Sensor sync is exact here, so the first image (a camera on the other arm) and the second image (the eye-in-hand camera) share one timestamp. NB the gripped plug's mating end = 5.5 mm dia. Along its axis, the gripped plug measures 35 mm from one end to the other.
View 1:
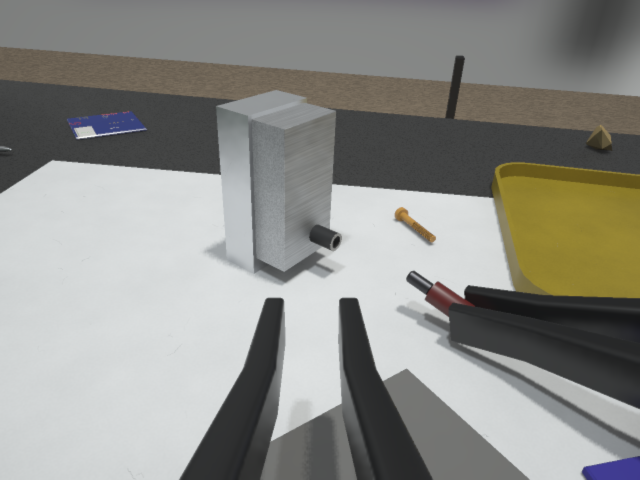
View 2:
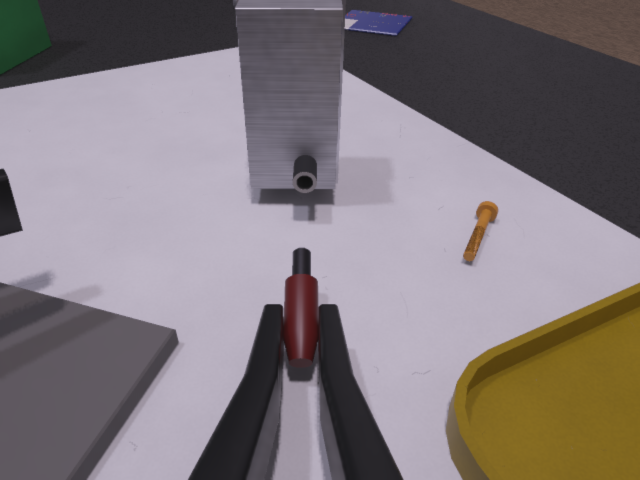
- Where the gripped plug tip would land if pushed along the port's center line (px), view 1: (336, 243)
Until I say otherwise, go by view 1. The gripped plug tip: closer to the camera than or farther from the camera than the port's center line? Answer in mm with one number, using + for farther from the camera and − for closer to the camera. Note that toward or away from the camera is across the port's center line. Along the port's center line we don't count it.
0.3
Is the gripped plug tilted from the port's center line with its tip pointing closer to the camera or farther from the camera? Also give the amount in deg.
Closer, 10°
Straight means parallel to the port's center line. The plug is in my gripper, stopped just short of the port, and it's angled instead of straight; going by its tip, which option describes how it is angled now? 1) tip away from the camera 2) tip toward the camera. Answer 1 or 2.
2
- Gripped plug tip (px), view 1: (408, 274)
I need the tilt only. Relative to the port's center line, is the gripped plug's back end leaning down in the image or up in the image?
Down
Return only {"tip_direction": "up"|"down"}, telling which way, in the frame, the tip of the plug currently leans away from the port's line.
{"tip_direction": "up"}
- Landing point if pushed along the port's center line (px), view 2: (304, 184)
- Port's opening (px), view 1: (336, 242)
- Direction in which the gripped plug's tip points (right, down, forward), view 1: [-0.76, -0.55, 0.35]
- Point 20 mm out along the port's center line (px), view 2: (303, 215)
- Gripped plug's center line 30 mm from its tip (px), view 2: (300, 344)
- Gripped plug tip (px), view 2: (301, 251)
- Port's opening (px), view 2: (304, 182)
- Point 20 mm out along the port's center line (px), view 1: (374, 258)
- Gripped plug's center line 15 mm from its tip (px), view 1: (439, 296)
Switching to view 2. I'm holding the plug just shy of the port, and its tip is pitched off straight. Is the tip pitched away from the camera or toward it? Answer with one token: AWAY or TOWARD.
TOWARD
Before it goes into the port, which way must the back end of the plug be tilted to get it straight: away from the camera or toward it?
The back end must be tilted 15° toward the camera.
